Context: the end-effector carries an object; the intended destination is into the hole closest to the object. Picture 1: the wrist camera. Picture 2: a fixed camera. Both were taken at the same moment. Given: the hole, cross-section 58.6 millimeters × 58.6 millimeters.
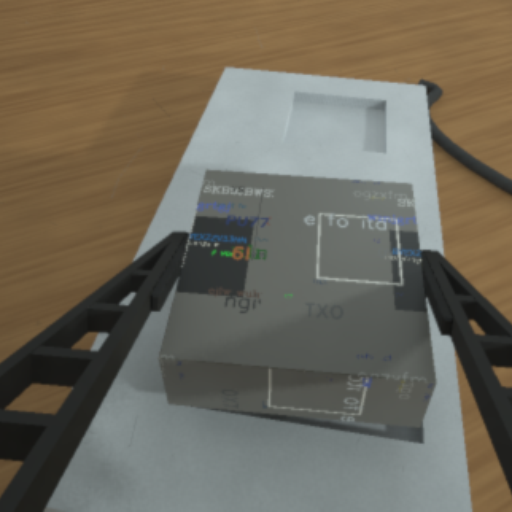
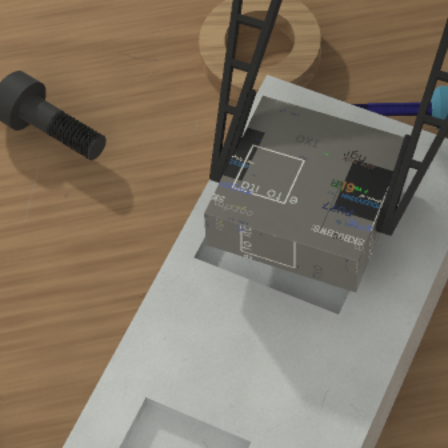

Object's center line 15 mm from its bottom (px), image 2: [308, 183]
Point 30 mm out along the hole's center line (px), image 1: [317, 244]
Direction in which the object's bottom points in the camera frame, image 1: [-0.01, 0.77, 0.64]

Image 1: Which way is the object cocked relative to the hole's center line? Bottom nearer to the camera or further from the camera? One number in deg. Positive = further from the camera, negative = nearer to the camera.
6.4

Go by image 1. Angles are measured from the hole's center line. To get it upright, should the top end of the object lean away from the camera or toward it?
away
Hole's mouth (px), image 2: [297, 221]
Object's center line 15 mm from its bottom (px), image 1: [301, 272]
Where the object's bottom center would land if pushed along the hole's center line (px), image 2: [308, 218]
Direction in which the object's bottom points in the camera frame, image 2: [-0.01, 0.62, 0.79]
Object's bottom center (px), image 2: [307, 207]
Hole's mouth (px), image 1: [310, 323]

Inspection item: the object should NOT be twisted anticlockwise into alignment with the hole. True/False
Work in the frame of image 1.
True

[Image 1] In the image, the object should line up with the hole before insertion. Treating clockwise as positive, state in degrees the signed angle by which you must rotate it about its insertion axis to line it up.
+3.9°
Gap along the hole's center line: 0.88 cm

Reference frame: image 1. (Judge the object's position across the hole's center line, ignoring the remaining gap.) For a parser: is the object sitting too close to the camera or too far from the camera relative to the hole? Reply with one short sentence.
It is too close to the camera.

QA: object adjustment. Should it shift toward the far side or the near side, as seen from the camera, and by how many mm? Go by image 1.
Far side, 2.3 mm
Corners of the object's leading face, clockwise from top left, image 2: [263, 128], [405, 171], [356, 293], [206, 245]
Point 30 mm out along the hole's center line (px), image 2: [295, 181]
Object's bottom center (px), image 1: [299, 307]
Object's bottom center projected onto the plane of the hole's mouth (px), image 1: [298, 329]
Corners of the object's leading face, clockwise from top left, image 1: [210, 218], [401, 232], [420, 428], [168, 404]

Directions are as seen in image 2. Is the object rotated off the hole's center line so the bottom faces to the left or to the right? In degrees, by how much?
2.6° left

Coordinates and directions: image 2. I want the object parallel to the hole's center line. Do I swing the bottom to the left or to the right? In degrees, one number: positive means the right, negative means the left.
2.6
